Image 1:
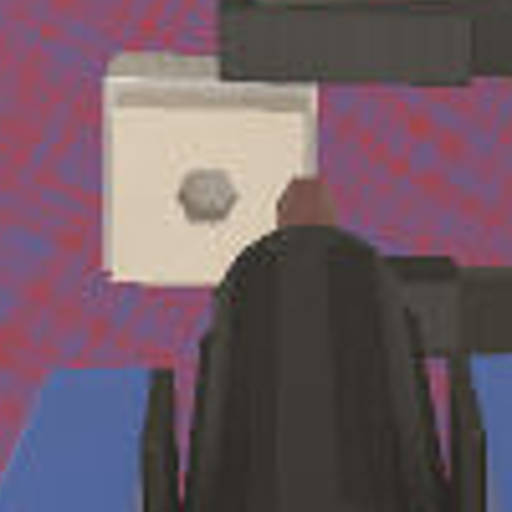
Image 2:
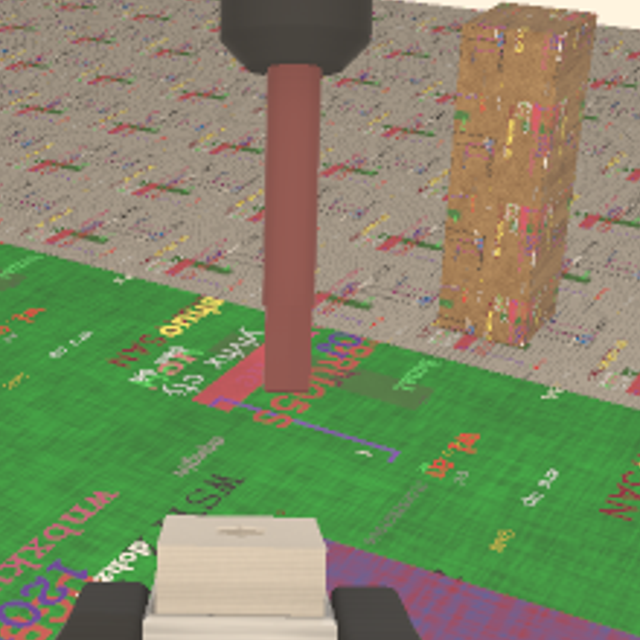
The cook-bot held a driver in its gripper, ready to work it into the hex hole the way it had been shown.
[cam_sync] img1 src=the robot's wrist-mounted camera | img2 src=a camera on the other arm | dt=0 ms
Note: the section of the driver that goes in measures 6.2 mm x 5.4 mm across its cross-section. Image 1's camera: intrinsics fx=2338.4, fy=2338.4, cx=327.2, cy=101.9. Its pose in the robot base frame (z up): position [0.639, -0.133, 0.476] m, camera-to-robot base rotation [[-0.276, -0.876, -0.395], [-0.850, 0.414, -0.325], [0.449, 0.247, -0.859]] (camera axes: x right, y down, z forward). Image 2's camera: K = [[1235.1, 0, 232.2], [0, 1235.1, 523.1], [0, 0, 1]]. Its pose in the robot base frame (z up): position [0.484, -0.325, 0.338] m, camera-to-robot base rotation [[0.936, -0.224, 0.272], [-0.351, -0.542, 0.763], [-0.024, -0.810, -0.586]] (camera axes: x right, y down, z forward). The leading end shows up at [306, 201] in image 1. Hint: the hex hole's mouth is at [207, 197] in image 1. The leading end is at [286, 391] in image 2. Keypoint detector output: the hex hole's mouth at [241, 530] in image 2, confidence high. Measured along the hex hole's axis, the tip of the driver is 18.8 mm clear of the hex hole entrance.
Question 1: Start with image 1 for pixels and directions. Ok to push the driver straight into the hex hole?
No. Shift the driver 11.1 mm left and 4.6 mm down in the image. Then guide it straight in.
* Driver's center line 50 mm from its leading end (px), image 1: [311, 355]
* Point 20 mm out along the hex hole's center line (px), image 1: [200, 246]
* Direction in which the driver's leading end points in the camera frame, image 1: [-0.02, -0.22, 0.98]
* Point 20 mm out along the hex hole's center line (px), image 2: [244, 375]
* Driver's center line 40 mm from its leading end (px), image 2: [295, 34]
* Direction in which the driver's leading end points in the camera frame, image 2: [-0.02, 0.98, 0.18]
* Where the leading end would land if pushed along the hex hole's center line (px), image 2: [282, 548]
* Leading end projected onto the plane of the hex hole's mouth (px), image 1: [305, 158]
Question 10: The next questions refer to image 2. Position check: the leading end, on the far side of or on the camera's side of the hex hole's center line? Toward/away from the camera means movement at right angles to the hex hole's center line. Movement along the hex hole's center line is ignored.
Camera's side
